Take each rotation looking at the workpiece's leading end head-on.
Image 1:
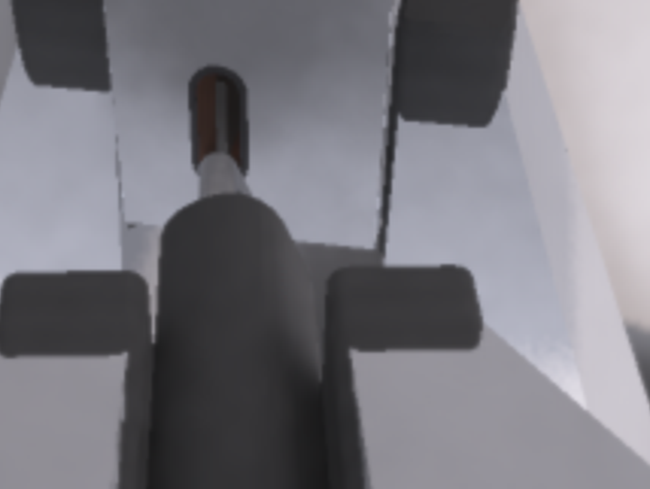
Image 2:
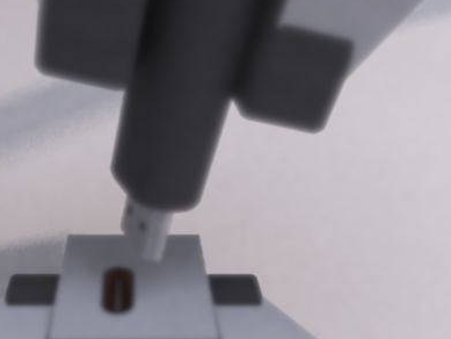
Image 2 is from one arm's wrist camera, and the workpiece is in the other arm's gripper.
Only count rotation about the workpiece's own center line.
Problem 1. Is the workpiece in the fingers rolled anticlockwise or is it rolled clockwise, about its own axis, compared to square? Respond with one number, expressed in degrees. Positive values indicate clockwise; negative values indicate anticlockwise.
+23
